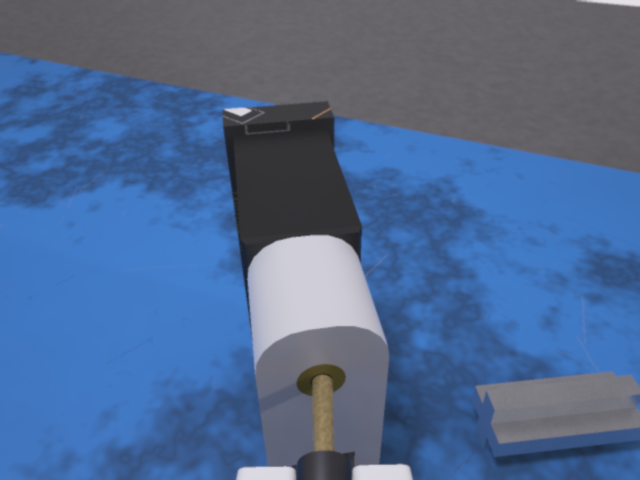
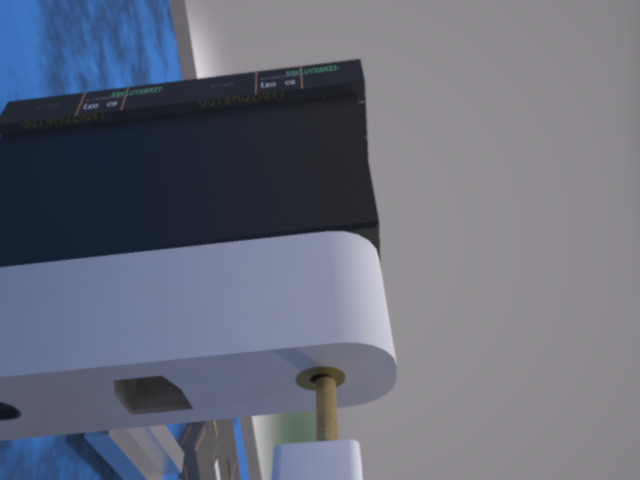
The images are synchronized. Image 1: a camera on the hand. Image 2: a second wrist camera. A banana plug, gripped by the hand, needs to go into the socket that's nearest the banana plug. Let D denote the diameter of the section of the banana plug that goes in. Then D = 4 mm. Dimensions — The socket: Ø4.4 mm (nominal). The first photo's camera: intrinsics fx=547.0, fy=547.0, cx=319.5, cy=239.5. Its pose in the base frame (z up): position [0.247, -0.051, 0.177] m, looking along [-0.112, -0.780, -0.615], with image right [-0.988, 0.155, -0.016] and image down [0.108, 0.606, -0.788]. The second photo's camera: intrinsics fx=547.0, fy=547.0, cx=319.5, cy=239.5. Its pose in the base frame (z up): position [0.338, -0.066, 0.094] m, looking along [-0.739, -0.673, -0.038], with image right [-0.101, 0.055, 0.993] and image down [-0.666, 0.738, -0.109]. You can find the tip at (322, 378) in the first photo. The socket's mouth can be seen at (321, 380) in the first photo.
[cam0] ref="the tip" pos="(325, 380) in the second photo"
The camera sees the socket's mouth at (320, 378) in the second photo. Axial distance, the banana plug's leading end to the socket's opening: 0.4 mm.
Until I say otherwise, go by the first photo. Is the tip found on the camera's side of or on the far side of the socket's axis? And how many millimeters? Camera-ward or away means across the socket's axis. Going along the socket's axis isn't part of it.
camera's side, 1 mm
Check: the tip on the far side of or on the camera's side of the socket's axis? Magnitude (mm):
camera's side, 1 mm
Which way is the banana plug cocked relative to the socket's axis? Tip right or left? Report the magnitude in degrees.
right, 8 deg
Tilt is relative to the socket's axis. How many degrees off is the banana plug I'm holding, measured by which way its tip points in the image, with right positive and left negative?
8°
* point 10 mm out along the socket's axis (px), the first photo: (329, 423)
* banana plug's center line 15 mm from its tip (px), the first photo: (323, 448)
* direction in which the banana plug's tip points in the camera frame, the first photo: [-0.01, -0.64, 0.77]
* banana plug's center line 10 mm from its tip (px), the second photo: (326, 425)
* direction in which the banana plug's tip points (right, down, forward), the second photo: [-0.01, -0.64, 0.77]
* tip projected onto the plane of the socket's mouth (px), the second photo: (325, 378)
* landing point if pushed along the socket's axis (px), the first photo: (322, 377)
